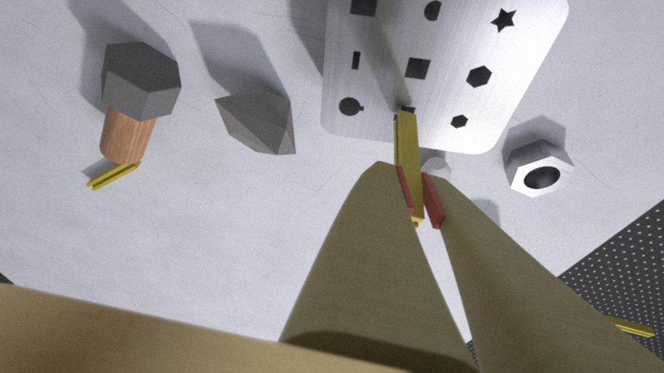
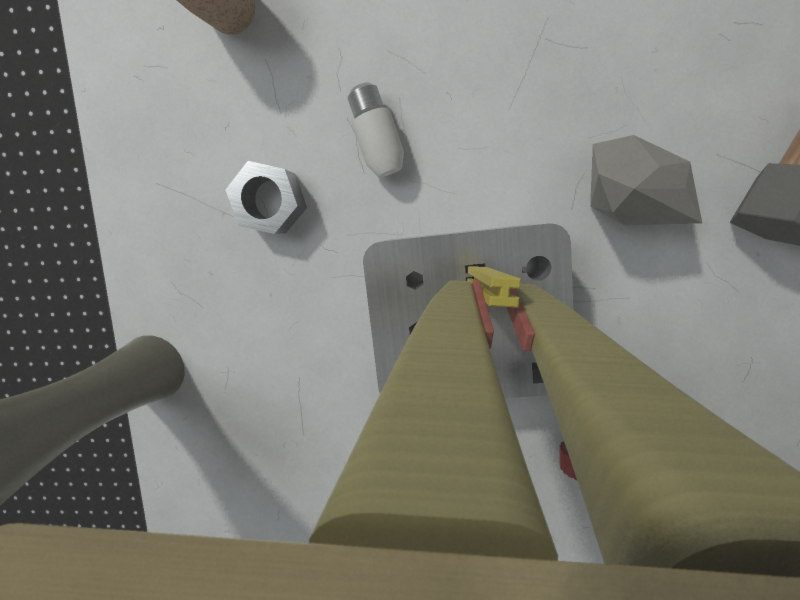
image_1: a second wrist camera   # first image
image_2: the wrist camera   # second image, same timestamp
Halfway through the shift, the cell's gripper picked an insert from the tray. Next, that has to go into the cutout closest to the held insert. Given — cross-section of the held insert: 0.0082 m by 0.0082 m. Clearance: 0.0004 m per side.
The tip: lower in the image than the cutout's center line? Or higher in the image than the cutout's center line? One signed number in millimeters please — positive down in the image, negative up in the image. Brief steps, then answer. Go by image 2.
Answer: Tip at [477, 276], cutout at [475, 274]
Gap along the axis ≈ 3.8 mm
Pushed straight in, it lands at [475, 275]
Its miss has a component of 0.6 px down in the image
Scale that way ≈ 2.23 px/mm
Offset = 0.6 / 2.23 = 0.3 mm
Final answer: 0.3
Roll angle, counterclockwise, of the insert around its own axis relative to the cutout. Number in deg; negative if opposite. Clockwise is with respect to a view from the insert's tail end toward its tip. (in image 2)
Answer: -9
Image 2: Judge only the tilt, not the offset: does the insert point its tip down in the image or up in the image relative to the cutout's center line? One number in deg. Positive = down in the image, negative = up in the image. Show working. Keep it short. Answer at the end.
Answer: Tip at [477, 276]
50 mm back along its center line: [497, 288]
If it were straight, that would be at [497, 294]
The difference has a component of 6.3 px up in the image
At about 3.16 px/mm, that's 6.3 / 3.16 = 2.0 mm
Its tail end leans asin(2.0 / 50) = 2° that way, so its tip points down in the image
Final answer: 2
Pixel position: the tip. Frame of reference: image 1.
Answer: [404, 118]
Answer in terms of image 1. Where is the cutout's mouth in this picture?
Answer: [404, 114]
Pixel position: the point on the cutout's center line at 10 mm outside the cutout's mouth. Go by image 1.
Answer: [405, 126]
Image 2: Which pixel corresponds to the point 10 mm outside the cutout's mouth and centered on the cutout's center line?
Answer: [478, 277]
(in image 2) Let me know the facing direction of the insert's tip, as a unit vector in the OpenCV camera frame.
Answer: [0.06, -0.13, 0.99]
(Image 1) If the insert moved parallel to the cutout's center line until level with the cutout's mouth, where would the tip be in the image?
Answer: [404, 113]
